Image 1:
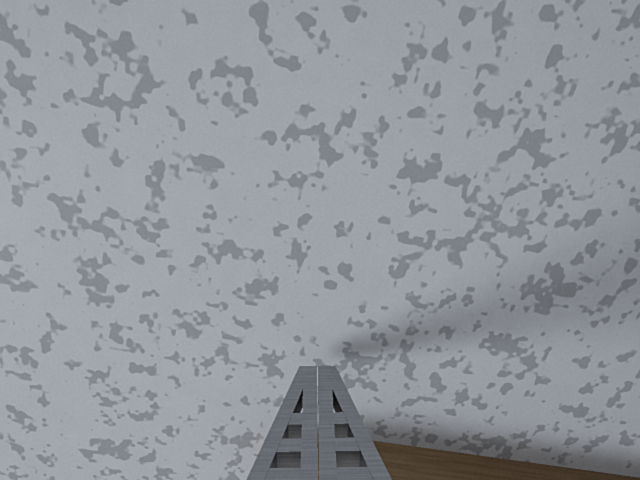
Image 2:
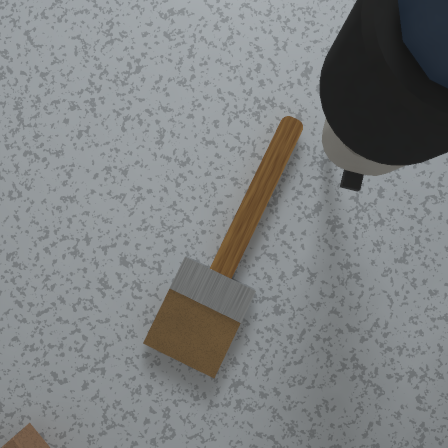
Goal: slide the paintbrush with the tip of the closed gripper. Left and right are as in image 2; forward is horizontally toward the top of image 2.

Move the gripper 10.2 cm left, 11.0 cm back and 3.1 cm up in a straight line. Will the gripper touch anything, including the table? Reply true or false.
false
